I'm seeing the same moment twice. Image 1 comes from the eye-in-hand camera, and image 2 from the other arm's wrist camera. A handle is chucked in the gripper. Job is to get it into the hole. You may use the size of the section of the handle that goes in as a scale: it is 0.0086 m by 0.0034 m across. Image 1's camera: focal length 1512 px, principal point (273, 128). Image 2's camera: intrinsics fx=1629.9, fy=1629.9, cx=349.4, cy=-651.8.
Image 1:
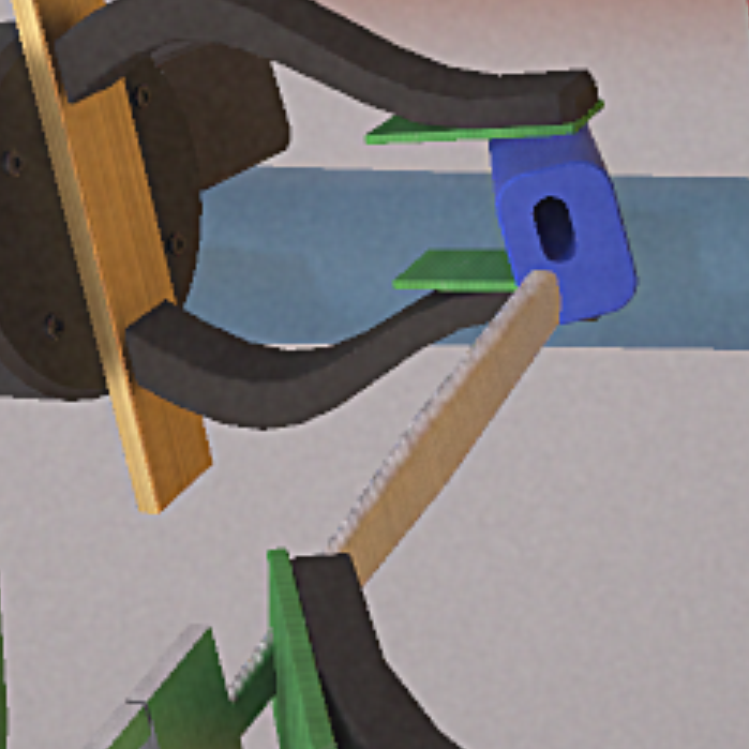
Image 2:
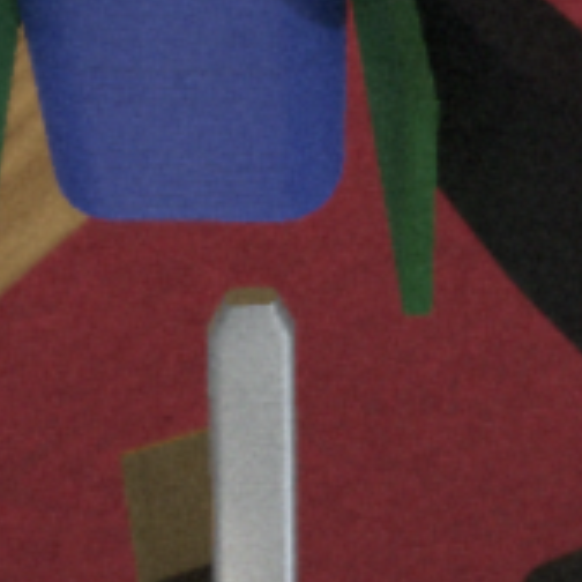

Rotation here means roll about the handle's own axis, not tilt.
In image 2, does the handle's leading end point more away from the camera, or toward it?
toward
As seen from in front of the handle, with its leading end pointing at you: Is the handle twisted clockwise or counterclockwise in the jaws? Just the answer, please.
clockwise
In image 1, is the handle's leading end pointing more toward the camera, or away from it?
away
